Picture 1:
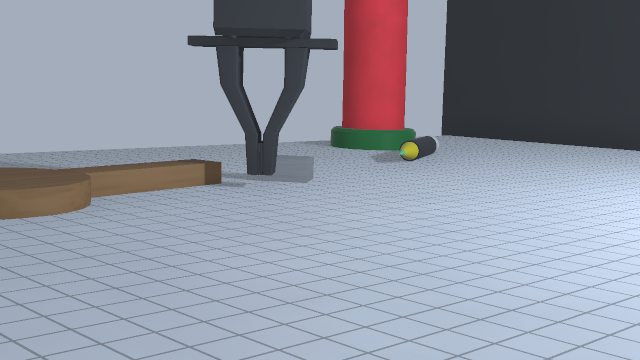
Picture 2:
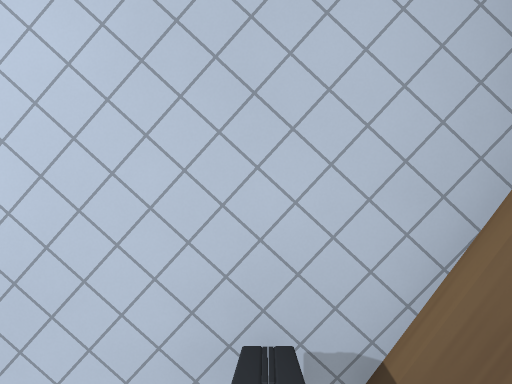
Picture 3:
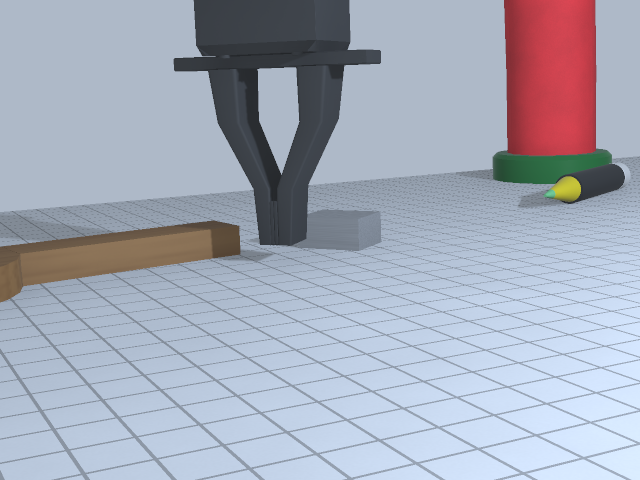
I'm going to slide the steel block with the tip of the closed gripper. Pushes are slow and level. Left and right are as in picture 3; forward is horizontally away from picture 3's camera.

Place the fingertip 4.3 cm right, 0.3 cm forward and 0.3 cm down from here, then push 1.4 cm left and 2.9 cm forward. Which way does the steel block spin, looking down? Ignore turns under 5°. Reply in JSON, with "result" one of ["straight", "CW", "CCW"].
{"result": "straight"}
